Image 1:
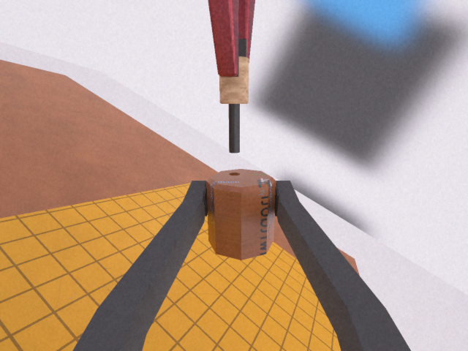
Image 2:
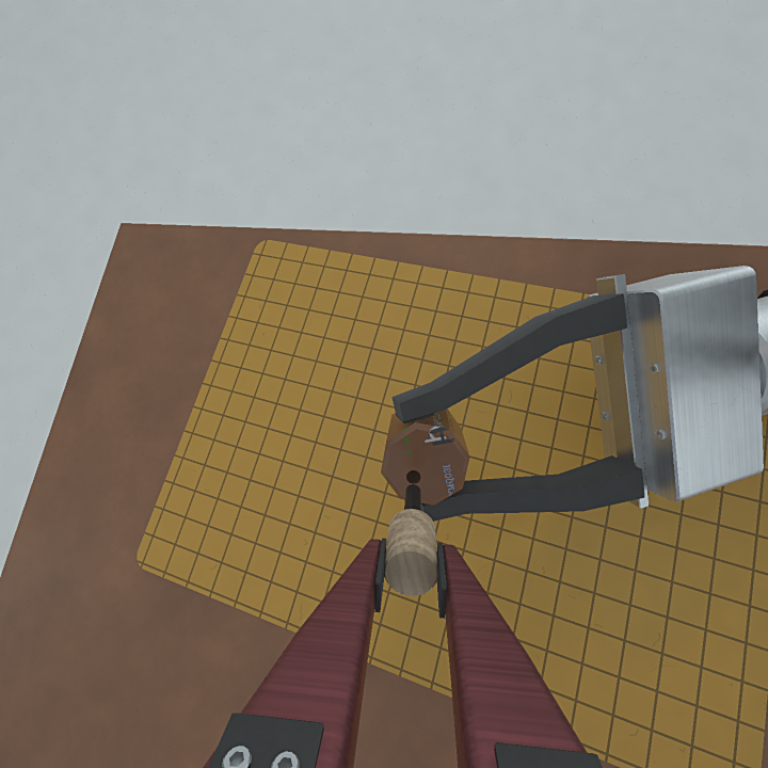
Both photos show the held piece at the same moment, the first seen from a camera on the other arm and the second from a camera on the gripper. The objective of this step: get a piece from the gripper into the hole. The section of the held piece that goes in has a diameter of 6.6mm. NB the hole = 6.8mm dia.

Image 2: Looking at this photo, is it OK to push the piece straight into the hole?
Yes. It's lined up and straight, so slide it straight in.
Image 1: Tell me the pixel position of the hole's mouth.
(234, 174)
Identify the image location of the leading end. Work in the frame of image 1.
(234, 152)
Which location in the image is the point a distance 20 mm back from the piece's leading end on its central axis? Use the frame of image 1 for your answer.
(234, 118)
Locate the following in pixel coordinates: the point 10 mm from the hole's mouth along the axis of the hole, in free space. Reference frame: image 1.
(234, 158)
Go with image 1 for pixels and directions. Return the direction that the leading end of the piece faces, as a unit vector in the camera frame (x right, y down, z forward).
[0.00, 0.96, 0.28]
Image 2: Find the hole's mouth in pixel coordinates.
(413, 477)
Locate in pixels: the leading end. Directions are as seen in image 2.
(413, 491)
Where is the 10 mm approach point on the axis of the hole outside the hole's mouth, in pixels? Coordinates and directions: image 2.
(413, 487)
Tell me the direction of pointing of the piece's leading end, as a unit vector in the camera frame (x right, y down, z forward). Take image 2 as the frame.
[0.10, -0.23, 0.97]
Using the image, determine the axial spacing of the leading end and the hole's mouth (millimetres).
14
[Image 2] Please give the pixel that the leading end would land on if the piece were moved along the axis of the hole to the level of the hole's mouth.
(413, 477)
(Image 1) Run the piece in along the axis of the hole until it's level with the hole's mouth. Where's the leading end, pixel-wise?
(234, 174)
